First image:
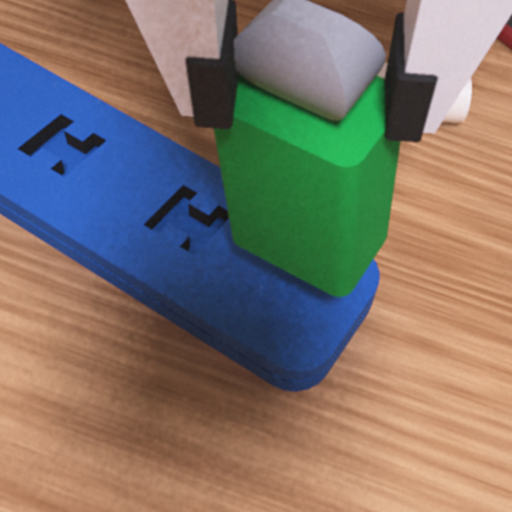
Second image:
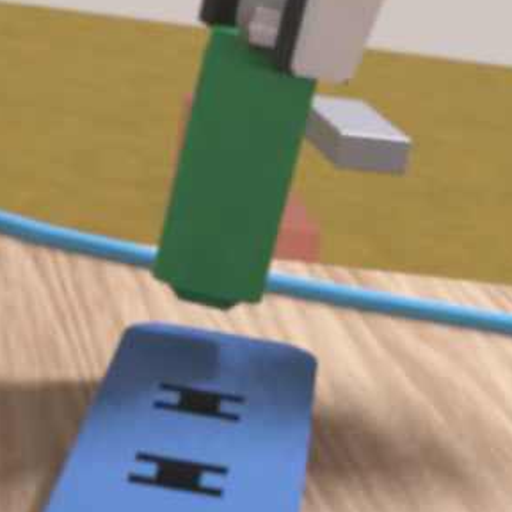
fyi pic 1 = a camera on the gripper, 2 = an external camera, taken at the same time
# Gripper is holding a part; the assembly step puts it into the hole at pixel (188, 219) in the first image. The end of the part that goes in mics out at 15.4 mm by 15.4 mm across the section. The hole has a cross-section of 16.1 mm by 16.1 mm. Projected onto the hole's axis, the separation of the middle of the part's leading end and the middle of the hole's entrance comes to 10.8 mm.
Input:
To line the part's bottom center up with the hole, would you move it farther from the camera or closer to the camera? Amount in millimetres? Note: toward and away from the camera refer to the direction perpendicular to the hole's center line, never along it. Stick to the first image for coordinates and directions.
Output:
farther, 15.0 mm
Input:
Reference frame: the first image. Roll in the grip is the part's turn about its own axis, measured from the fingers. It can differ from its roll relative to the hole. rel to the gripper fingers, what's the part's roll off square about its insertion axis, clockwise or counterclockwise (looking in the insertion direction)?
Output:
clockwise
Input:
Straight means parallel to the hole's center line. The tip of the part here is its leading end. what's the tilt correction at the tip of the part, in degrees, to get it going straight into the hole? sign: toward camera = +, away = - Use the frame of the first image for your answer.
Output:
+2°
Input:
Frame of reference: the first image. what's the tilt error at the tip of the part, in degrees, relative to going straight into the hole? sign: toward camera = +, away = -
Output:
-2°
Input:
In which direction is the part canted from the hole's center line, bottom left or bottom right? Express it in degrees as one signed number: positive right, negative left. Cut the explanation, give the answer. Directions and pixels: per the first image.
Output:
+6
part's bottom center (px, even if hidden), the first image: [310, 249]
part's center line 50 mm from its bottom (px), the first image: [308, 102]
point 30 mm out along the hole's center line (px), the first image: [184, 139]
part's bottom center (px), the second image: [204, 298]
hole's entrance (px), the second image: [199, 402]
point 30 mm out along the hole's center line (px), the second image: [223, 246]
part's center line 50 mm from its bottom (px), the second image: [263, 58]
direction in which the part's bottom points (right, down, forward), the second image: [-0.23, 0.92, 0.32]
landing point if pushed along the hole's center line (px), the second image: [196, 350]
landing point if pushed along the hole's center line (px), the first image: [306, 273]
